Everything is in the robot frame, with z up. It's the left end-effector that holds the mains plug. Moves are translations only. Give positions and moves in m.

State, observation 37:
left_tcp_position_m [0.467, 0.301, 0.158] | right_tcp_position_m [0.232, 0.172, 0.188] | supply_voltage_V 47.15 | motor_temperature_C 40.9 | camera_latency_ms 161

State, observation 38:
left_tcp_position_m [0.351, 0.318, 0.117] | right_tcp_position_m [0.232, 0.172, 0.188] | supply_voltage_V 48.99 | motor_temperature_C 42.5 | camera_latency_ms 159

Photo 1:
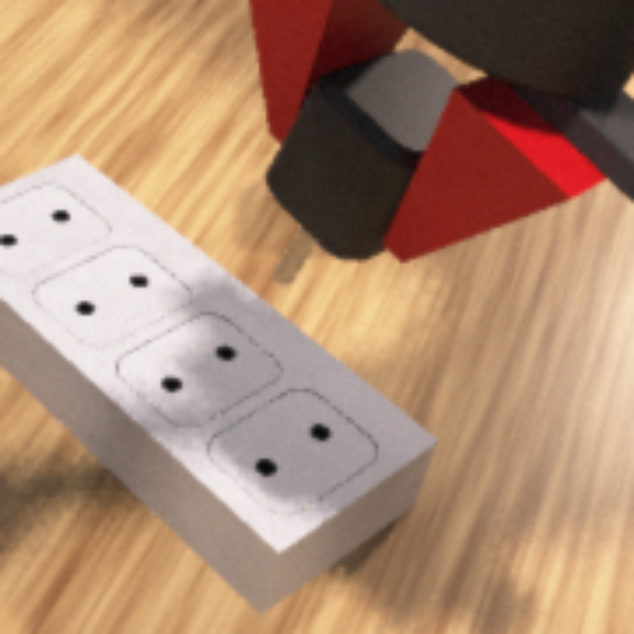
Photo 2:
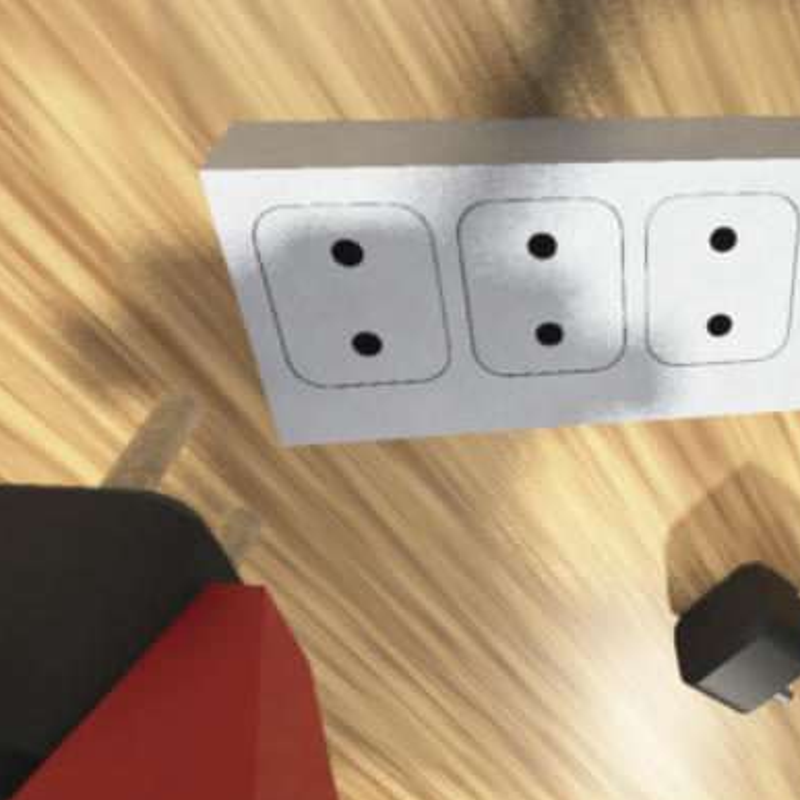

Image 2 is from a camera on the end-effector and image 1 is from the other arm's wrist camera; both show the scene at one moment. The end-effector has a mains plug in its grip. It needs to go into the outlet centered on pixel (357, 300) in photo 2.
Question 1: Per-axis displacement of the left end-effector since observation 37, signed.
[-0.116, 0.017, -0.041]
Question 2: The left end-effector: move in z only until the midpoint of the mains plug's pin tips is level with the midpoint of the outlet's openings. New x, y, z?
[0.351, 0.318, 0.047]
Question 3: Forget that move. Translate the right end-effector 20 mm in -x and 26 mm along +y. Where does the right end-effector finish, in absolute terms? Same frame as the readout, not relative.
[0.212, 0.198, 0.188]
